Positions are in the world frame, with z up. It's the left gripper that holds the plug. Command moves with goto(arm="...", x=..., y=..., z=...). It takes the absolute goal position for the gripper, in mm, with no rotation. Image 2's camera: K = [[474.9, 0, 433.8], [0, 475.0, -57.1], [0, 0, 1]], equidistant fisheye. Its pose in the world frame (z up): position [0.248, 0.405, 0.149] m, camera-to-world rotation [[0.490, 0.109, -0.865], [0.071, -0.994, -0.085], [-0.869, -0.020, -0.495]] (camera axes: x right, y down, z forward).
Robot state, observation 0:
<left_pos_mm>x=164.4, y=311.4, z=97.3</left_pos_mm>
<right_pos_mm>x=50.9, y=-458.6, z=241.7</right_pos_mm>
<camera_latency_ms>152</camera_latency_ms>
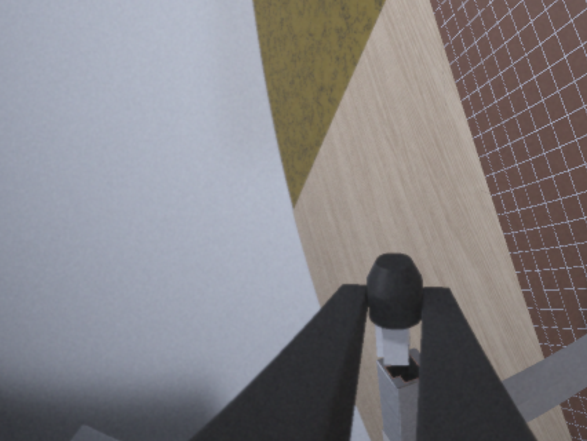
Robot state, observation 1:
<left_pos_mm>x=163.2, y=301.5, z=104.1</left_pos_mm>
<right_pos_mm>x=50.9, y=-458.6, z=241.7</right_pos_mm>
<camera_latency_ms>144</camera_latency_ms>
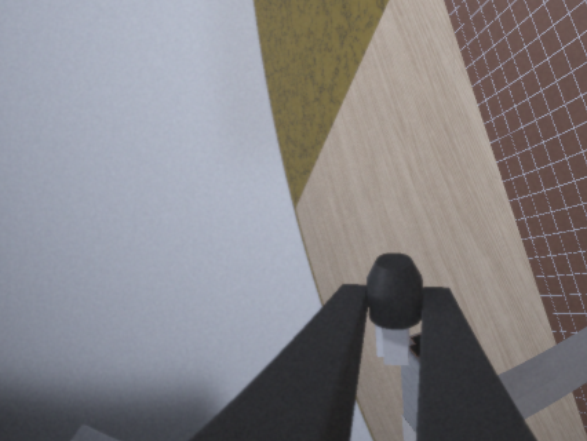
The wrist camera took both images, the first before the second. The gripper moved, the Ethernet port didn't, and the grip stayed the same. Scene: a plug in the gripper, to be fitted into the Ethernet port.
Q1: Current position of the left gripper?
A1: x=163.2, y=301.5, z=104.1

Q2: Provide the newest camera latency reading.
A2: 144 ms
